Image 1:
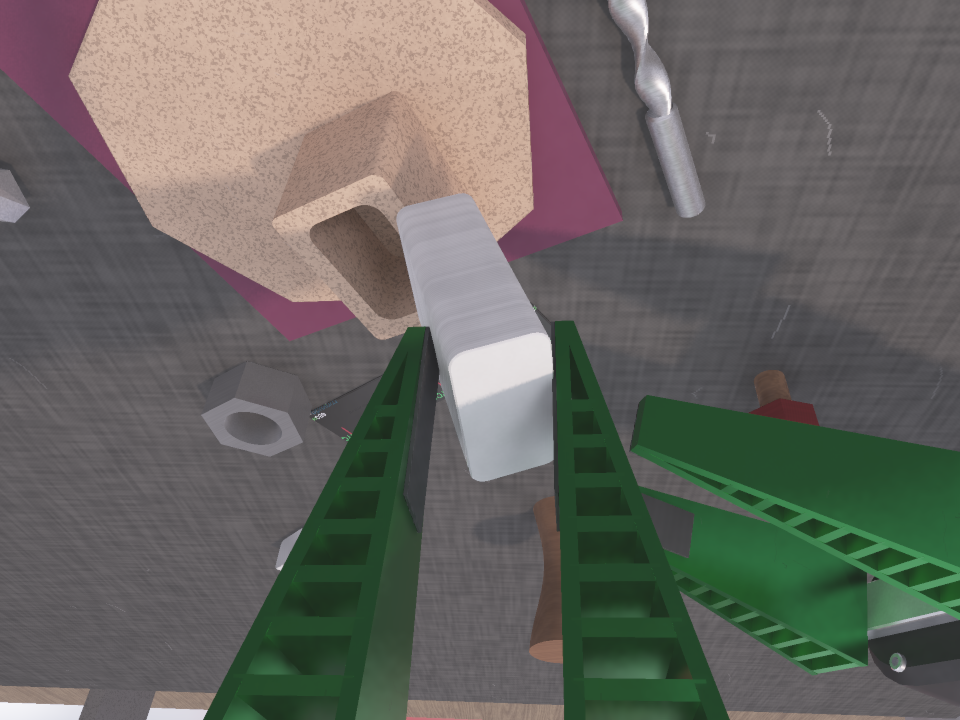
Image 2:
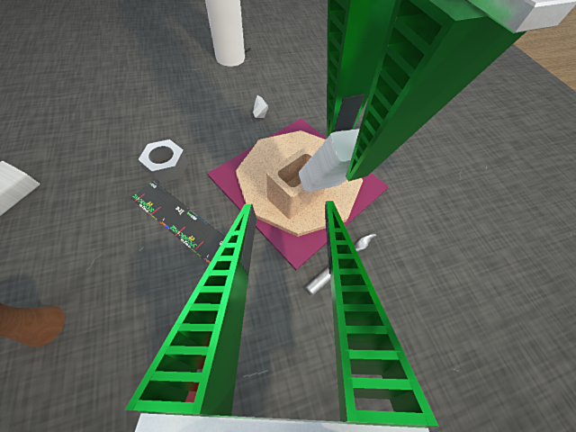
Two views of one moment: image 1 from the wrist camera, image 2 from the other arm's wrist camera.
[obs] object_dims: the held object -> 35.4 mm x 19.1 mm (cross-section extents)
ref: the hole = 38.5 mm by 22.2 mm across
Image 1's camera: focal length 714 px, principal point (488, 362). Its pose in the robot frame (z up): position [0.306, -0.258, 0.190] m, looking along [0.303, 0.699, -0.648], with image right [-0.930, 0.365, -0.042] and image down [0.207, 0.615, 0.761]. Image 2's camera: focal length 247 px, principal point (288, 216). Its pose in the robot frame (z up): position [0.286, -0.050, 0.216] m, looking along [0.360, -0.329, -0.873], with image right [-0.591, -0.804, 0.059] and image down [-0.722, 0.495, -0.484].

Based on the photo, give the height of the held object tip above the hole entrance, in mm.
9.5 mm
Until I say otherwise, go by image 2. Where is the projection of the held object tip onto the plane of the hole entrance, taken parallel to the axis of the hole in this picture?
(318, 185)
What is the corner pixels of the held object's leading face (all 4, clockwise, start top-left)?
(297, 171), (334, 164), (342, 184), (304, 193)
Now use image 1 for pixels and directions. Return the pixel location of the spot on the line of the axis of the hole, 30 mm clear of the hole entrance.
(361, 349)
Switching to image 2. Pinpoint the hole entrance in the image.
(300, 169)
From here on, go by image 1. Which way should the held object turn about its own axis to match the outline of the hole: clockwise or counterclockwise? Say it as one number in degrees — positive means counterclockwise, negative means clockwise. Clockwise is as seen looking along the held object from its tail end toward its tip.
22
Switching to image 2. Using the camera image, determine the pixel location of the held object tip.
(320, 178)
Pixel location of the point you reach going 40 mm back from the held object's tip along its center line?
(345, 155)
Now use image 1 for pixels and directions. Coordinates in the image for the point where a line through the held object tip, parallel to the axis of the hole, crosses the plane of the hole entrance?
(448, 237)
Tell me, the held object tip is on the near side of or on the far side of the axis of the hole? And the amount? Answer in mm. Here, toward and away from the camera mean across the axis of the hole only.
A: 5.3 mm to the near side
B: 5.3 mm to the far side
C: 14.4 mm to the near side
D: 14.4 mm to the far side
C
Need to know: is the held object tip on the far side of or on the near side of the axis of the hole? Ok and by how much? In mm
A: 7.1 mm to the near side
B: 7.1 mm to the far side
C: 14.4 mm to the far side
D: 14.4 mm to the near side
D
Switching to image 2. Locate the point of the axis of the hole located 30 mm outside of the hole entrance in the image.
(303, 144)
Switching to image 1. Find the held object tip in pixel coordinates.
(445, 262)
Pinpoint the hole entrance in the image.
(379, 266)
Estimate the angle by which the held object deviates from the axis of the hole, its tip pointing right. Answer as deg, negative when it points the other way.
-15
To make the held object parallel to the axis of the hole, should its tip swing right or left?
right
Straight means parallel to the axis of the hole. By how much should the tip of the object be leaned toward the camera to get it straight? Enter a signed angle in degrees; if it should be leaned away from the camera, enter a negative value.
13°
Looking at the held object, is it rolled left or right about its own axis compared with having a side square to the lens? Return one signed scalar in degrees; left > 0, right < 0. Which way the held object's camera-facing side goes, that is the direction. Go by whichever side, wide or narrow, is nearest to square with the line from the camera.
-10
